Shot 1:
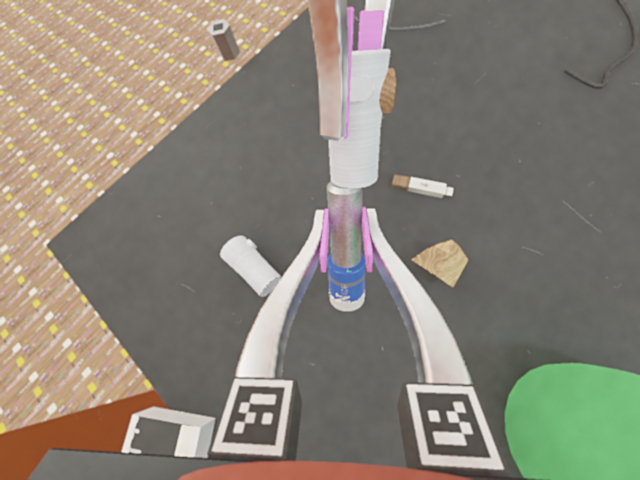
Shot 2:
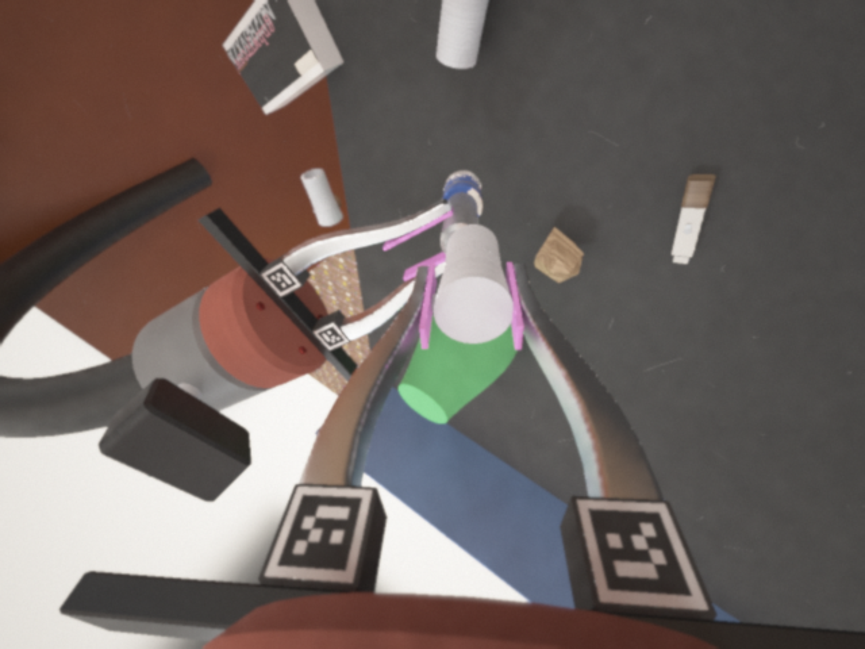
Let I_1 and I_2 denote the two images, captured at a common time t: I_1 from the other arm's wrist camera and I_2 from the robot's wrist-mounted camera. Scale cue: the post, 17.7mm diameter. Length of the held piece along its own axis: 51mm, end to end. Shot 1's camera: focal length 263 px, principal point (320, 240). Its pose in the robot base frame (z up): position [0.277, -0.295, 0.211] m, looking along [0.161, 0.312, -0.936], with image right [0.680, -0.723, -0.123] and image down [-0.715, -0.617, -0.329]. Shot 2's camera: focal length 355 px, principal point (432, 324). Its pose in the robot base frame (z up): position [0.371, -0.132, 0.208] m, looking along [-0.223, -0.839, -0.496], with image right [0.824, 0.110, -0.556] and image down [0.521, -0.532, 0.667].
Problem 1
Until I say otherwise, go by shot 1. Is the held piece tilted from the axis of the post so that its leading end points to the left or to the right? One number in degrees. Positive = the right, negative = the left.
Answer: 0
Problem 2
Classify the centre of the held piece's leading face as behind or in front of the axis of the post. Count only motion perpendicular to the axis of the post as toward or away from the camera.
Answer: behind
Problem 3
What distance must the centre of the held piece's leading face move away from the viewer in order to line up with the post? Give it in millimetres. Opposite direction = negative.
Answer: -4.1
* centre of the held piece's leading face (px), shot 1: (353, 178)
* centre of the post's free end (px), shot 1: (344, 182)
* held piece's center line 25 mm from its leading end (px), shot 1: (353, 125)
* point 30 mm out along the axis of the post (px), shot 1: (343, 116)
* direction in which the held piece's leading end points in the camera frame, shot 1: [0.08, 0.79, 0.61]
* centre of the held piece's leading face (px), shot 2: (472, 248)
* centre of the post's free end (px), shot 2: (459, 244)
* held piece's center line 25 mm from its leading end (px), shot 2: (472, 275)
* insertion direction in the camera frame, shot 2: [0.08, -0.59, 0.80]
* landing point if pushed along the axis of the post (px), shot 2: (472, 248)
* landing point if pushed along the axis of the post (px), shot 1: (353, 178)
